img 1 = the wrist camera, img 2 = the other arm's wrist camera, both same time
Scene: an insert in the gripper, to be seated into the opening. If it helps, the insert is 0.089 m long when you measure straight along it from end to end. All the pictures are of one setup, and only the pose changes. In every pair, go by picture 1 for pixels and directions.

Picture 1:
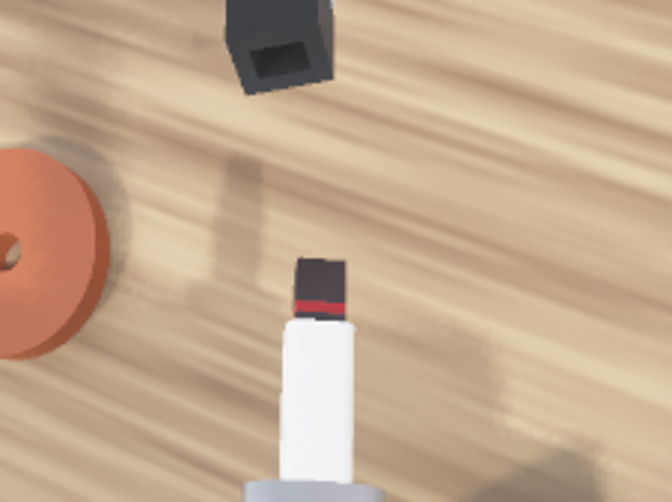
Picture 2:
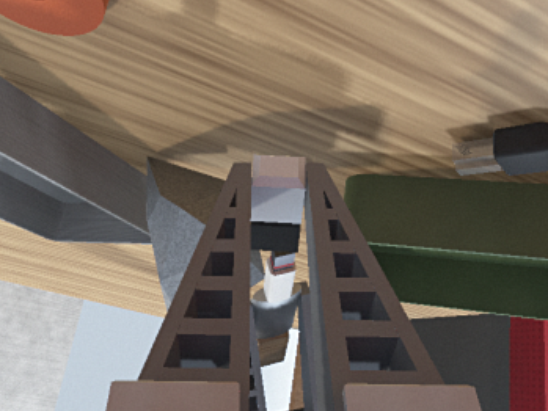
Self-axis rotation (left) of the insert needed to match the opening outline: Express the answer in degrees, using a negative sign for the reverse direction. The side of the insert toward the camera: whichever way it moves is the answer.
+19
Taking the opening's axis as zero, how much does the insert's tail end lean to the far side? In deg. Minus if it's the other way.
+6
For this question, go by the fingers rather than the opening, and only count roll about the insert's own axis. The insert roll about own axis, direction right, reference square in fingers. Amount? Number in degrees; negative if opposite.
+4
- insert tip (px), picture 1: (320, 266)

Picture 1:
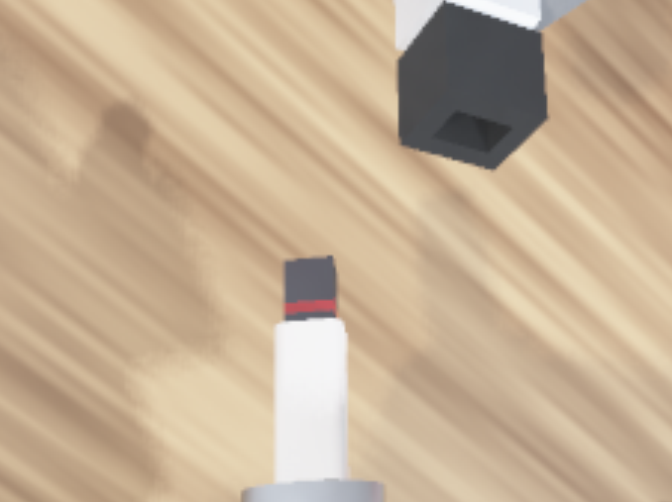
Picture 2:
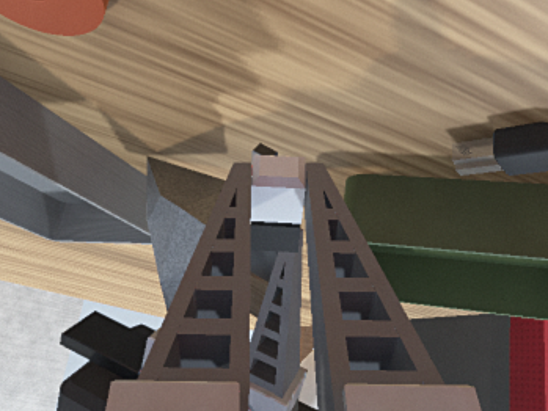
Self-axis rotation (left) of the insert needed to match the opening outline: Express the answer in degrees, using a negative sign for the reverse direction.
-33
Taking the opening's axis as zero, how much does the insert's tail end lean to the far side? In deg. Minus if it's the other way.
+1
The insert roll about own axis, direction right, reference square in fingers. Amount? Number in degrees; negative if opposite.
-11
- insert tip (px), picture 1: (310, 265)

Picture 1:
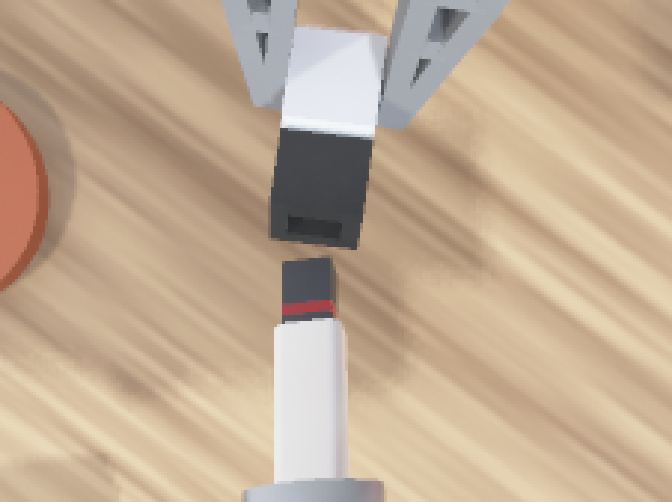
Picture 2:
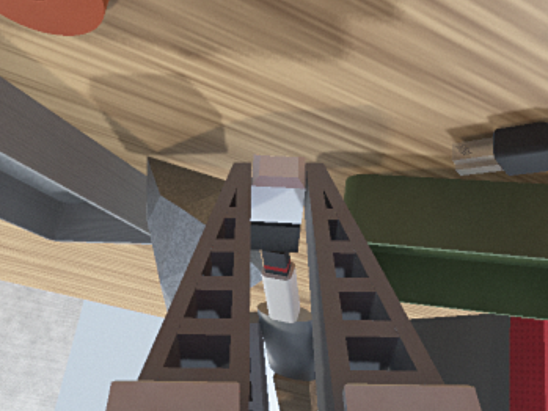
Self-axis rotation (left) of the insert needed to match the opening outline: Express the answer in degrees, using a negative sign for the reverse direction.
-14
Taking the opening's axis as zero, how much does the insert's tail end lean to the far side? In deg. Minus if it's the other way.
-6
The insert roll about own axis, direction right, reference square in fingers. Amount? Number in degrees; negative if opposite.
-14
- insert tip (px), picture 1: (309, 266)

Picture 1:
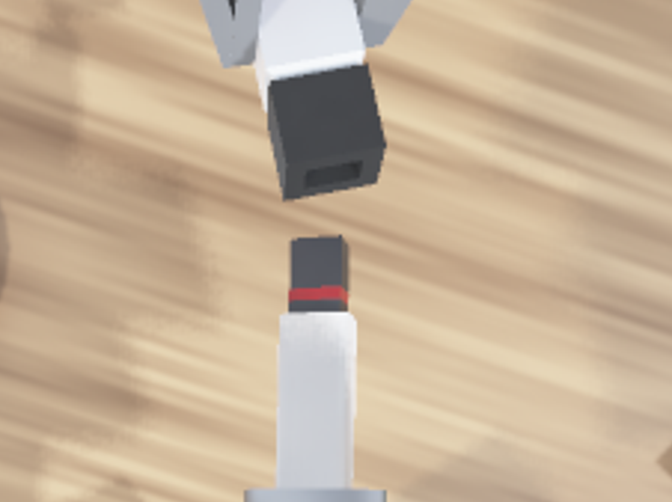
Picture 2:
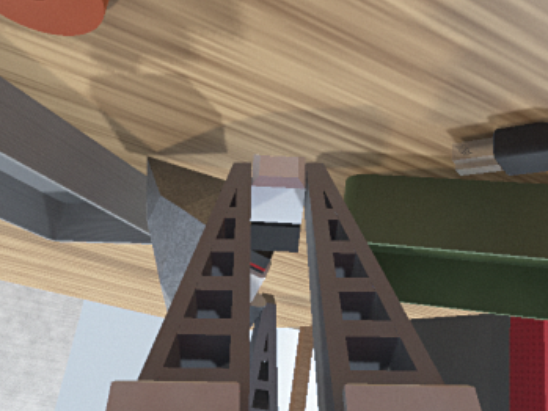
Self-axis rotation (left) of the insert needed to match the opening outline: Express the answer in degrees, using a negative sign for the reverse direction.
-18
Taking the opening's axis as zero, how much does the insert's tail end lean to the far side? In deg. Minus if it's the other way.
+4
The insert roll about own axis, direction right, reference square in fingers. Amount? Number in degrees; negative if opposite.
-17
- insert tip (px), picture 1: (320, 241)
